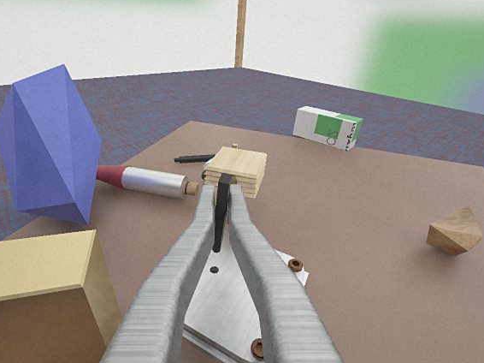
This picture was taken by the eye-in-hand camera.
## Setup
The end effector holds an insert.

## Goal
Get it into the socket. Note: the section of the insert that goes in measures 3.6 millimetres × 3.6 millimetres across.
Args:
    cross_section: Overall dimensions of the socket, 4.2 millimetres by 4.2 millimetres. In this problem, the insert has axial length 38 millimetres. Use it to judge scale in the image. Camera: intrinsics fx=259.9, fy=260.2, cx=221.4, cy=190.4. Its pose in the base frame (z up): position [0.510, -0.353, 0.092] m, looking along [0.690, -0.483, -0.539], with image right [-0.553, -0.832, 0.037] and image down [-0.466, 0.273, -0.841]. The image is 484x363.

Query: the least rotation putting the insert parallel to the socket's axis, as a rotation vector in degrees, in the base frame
[-1, 4, 0]
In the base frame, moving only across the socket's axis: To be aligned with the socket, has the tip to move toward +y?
Yes
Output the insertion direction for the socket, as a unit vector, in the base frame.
[0.00, 0.00, -1.00]
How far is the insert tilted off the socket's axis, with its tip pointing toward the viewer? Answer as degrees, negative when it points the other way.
-3.0
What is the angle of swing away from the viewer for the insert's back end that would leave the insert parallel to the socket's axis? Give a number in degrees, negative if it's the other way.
3.0
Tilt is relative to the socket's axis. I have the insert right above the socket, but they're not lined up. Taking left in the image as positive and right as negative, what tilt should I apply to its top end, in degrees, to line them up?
3.5°
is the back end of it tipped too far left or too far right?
right
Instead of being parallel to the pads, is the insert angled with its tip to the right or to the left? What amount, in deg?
Left, 5.6 degrees
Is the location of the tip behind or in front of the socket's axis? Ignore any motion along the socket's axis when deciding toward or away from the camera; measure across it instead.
Behind
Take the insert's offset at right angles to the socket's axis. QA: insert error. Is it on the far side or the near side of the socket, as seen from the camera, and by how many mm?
Far side, 1.0 mm
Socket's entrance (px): (214, 269)
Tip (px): (216, 249)
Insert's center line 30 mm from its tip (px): (223, 195)
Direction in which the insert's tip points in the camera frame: [-0.10, 0.81, 0.58]
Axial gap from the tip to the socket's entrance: 11.9 mm
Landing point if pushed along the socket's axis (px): (215, 268)
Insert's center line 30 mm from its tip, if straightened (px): (218, 193)
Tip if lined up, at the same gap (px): (214, 251)
